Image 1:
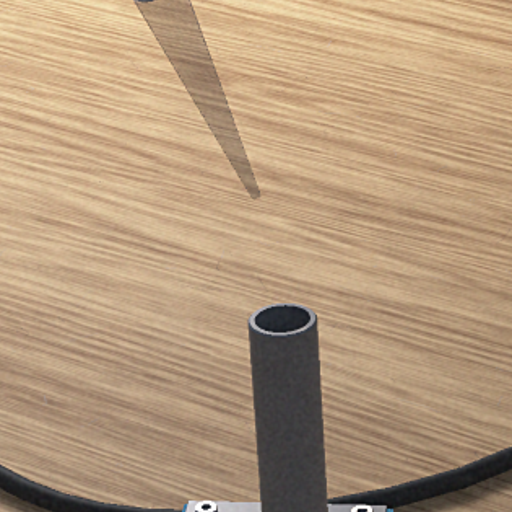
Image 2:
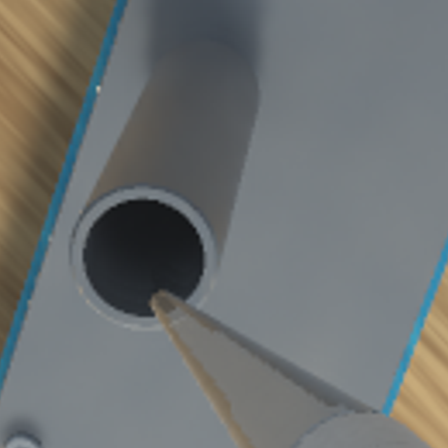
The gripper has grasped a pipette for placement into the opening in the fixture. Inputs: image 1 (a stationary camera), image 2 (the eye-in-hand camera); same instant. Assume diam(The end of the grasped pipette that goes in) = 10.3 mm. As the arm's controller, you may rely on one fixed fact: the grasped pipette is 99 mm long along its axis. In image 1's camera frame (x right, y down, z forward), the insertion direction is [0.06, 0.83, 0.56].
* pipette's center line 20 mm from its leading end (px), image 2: [228, 365]
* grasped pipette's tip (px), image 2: [162, 302]
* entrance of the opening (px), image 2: [143, 258]
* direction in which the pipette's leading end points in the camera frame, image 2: [-0.33, -0.29, 0.90]
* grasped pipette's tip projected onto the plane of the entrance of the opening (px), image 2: [189, 217]
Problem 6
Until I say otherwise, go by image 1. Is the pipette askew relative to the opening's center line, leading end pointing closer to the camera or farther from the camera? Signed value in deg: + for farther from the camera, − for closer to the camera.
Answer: 4
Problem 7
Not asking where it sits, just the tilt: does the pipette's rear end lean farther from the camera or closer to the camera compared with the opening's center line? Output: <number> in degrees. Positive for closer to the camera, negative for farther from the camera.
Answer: 4
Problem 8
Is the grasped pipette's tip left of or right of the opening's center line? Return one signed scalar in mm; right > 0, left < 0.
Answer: -3.7
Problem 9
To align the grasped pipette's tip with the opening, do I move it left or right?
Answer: right
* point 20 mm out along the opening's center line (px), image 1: [277, 233]
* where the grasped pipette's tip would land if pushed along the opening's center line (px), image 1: [265, 331]
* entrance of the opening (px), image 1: [282, 318]
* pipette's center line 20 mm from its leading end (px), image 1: [217, 115]
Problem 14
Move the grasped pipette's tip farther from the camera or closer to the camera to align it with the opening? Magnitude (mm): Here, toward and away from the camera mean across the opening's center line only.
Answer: 4.8 mm farther
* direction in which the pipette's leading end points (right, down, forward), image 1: [0.39, 0.72, 0.57]
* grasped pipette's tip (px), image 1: [256, 196]
